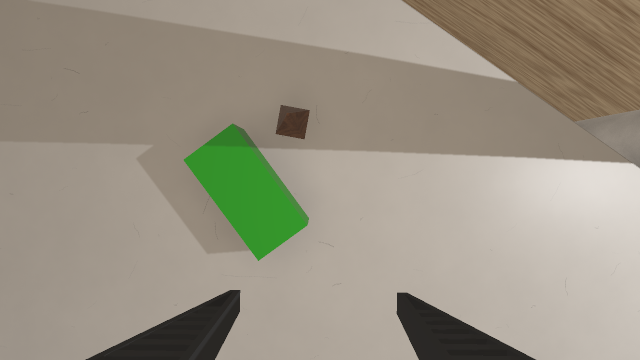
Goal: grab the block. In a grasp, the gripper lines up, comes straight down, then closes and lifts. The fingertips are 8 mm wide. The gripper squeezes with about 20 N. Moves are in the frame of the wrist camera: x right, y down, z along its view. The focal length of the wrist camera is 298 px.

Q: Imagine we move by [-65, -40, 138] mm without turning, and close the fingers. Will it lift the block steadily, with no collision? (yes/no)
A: no
